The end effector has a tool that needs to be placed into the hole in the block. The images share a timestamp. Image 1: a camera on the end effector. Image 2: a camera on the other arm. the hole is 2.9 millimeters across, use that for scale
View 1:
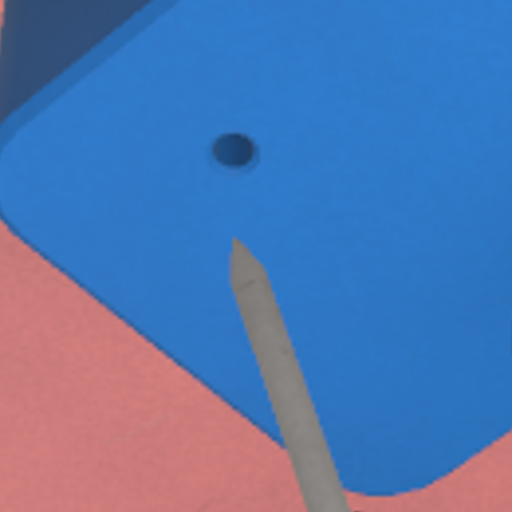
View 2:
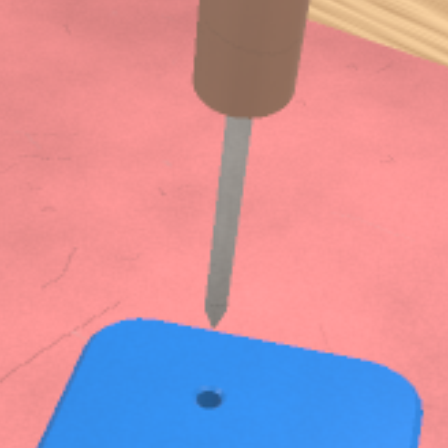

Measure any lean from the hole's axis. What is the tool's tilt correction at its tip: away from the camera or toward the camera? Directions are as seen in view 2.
The tip needs 14° toward the camera.
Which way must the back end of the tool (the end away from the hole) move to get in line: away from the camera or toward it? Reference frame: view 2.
Away from the camera
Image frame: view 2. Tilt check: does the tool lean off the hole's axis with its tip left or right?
left
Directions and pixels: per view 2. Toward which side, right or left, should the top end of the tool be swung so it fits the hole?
left
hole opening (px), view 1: (233, 154)
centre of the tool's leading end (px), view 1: (235, 239)
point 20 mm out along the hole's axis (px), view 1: (236, 321)
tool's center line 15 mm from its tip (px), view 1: (287, 391)
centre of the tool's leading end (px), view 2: (213, 327)
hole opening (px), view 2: (208, 396)
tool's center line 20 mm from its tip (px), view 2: (227, 211)
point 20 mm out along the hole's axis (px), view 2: (217, 262)
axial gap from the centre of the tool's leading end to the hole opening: 10.8 mm
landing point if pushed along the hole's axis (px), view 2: (208, 396)
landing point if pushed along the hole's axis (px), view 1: (233, 154)
